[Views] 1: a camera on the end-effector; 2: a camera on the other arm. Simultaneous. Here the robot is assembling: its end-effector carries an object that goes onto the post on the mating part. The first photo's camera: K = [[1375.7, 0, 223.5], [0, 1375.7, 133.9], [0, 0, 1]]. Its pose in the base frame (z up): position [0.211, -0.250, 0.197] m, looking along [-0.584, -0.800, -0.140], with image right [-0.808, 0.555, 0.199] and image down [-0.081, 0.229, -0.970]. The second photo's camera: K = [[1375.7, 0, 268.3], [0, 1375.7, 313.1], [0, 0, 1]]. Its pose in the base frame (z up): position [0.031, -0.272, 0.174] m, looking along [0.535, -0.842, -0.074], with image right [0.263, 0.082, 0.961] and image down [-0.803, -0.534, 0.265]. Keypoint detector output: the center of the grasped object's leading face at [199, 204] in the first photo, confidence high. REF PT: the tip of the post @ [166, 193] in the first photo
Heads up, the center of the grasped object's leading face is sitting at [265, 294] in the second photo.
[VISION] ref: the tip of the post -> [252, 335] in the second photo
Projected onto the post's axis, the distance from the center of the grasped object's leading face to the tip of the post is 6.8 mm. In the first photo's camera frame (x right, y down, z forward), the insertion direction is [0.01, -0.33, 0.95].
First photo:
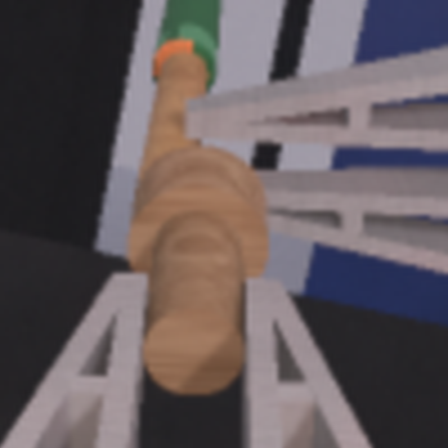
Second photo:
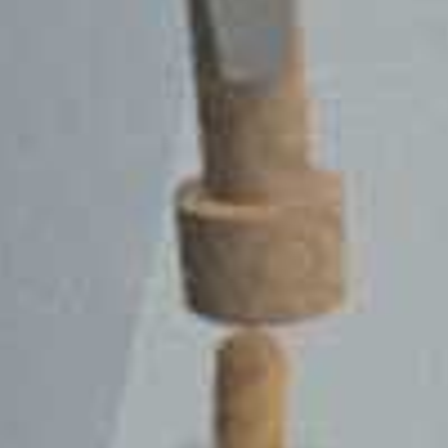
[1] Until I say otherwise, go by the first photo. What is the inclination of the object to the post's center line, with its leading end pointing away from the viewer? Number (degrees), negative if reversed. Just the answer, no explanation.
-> -6
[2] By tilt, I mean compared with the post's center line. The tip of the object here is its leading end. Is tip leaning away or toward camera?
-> toward
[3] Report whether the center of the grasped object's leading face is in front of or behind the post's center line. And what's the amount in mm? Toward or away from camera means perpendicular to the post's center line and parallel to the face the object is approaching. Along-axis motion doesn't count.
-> in front, 1.7 mm
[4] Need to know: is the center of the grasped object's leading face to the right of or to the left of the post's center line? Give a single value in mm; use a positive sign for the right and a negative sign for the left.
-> 4.6
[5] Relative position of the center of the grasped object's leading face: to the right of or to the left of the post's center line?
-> right
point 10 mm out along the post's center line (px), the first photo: [162, 222]
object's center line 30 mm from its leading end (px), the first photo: [194, 331]
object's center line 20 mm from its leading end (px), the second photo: [251, 108]
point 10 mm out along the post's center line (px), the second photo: [254, 249]
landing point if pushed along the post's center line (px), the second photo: [263, 354]
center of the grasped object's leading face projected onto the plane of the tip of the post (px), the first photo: [201, 185]
